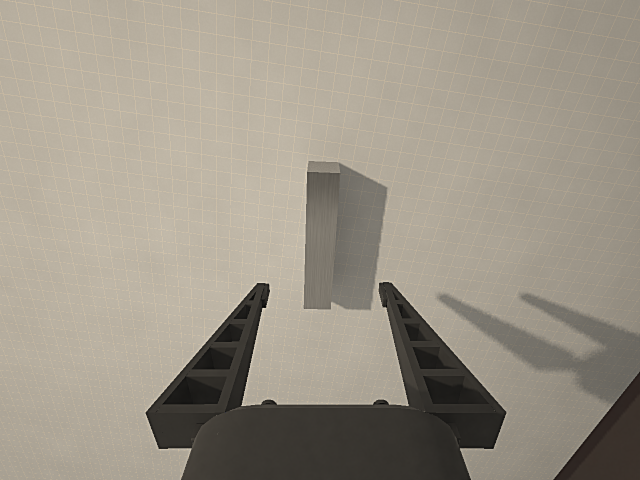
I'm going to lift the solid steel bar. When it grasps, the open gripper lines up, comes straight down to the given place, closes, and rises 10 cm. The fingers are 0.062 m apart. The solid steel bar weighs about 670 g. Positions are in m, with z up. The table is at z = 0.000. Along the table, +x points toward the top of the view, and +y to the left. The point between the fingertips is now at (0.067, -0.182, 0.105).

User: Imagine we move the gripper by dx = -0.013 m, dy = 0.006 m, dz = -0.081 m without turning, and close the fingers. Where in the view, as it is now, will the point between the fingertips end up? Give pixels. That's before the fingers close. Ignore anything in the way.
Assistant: (316, 241)

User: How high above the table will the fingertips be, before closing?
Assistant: 0.024 m

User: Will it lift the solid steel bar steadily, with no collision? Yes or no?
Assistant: Yes

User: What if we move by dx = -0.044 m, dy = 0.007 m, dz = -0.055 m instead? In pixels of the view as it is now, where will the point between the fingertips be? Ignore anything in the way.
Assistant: (314, 292)

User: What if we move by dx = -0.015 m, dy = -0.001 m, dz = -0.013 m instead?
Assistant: (325, 294)
